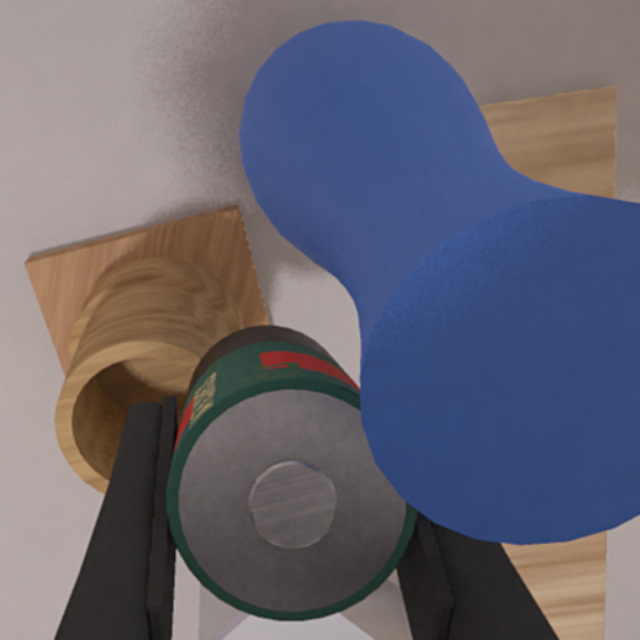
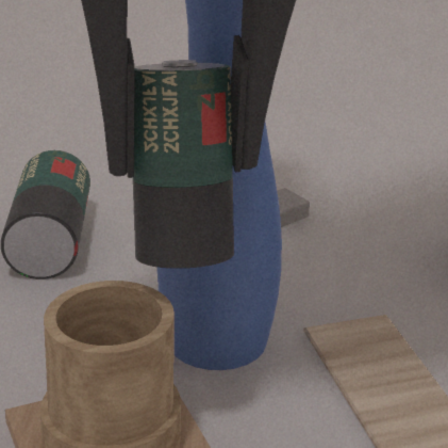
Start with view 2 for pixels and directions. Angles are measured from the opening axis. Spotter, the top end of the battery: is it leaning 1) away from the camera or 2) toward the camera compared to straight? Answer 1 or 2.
1
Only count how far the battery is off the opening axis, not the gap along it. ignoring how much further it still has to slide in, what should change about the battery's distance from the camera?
make it closer
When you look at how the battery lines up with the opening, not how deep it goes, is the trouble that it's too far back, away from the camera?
Yes
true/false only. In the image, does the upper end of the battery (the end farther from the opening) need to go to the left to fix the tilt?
false
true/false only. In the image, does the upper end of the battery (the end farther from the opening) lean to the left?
true
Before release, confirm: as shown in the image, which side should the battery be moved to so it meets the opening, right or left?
Left
